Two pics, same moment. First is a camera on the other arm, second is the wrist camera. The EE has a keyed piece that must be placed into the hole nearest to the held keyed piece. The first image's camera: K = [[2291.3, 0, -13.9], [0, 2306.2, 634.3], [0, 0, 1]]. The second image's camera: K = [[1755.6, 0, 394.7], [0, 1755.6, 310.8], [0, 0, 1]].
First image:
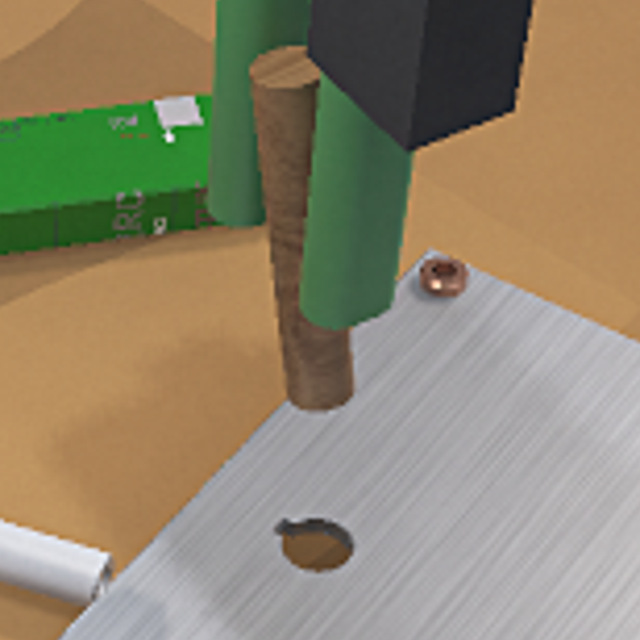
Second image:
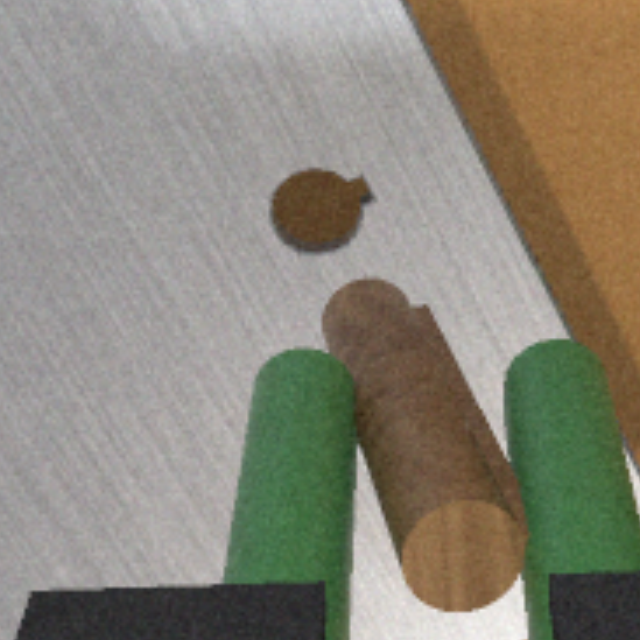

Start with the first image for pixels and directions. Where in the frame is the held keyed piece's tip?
(320, 390)

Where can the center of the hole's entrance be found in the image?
(317, 543)

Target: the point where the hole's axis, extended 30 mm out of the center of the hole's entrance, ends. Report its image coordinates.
(337, 377)

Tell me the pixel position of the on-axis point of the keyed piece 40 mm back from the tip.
(292, 111)

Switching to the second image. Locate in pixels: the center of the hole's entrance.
(316, 212)

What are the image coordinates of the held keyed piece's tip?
(367, 322)

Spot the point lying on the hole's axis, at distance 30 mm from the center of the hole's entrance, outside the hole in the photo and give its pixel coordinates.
(299, 341)

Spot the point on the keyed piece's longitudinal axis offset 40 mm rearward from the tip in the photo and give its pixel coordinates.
(448, 519)

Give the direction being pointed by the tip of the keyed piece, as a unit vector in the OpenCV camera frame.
[-0.16, -0.34, 0.93]

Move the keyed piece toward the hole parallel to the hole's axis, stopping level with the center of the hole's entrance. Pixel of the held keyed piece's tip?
(372, 230)

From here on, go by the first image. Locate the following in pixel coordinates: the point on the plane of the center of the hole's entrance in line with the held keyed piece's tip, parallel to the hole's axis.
(307, 509)

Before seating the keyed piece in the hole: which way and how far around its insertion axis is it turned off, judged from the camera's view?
clockwise 24.0°

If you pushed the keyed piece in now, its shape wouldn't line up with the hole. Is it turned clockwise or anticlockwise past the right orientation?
It's turned clockwise past it.

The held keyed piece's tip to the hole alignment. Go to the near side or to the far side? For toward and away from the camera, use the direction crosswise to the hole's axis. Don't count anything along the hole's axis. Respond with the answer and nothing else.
near side

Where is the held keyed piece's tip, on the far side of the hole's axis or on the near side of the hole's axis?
far side

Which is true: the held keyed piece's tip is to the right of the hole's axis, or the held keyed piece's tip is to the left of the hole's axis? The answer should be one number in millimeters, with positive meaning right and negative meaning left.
-1.8

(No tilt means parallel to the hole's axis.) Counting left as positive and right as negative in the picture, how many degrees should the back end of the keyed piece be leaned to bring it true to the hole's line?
-9.5°

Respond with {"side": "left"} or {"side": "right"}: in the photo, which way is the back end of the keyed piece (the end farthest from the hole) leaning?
{"side": "left"}

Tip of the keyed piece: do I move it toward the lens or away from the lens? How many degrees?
Away from the lens, 4.9°

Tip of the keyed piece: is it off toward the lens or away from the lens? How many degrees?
Toward the lens, 4.9°

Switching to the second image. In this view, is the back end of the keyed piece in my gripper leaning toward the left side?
No

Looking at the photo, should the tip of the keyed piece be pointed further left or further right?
It should be pointed further right.
